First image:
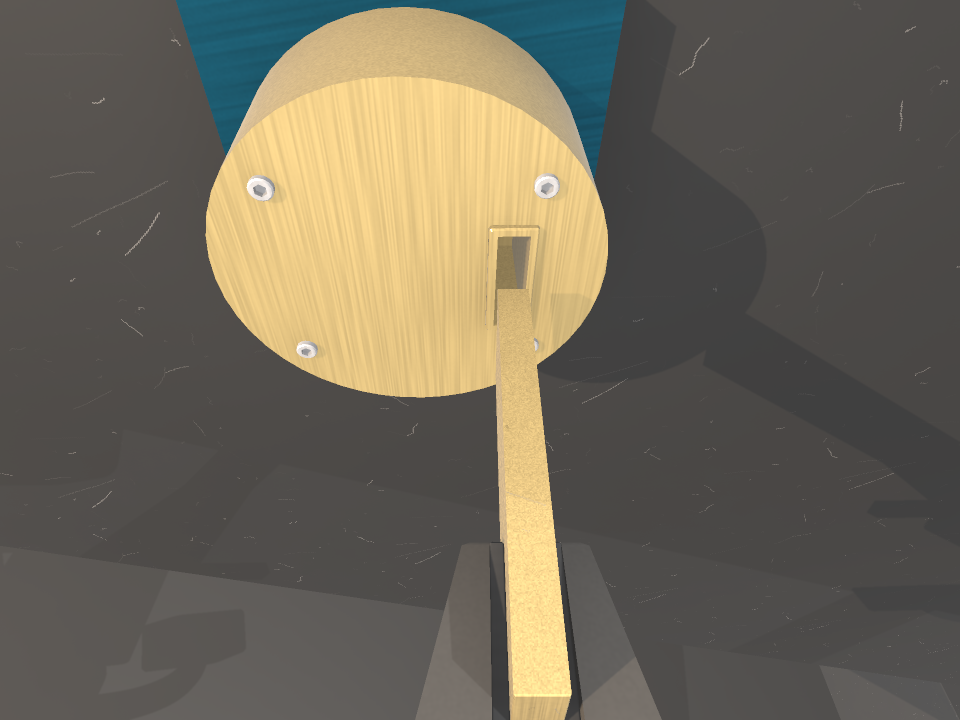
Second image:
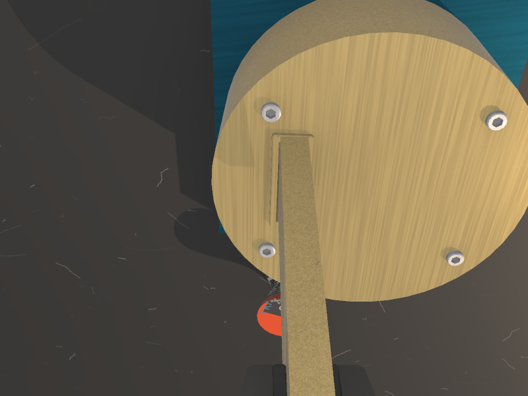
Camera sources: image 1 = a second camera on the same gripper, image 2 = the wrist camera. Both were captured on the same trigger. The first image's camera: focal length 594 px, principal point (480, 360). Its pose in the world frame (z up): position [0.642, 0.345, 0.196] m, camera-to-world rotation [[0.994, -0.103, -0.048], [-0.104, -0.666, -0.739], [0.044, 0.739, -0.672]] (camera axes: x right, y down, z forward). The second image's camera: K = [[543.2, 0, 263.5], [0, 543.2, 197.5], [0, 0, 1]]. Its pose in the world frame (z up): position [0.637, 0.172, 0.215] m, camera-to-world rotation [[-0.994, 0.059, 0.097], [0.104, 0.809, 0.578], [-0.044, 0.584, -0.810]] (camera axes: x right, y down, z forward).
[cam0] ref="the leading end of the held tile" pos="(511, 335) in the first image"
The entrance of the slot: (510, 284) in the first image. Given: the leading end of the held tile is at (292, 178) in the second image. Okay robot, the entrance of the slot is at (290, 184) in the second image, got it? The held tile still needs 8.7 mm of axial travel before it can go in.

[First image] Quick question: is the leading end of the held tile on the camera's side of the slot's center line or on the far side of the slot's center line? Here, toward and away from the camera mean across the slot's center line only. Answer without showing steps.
Far side
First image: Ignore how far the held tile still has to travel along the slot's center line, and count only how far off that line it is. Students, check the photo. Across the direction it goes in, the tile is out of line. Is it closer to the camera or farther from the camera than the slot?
Farther
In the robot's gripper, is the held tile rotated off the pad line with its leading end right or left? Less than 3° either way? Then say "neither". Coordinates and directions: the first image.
neither
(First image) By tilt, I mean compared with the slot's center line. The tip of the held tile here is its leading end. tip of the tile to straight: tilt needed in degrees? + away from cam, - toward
-6°
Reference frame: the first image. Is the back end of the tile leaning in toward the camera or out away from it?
toward
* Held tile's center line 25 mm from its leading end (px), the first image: (516, 416)
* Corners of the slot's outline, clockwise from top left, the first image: (497, 236), (531, 236), (522, 325), (493, 325)
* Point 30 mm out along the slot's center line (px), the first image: (523, 385)
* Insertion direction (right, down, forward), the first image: [-0.04, -0.74, 0.67]
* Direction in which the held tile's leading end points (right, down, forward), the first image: [0.00, -0.67, 0.75]
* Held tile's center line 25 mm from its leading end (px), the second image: (296, 252)
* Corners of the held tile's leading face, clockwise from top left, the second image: (280, 136), (308, 136), (303, 215), (278, 215)
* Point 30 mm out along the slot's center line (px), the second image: (289, 259)
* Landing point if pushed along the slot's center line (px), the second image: (292, 160)
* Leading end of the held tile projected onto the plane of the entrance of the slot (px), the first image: (508, 309)
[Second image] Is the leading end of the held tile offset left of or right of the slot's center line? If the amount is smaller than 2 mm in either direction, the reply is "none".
none
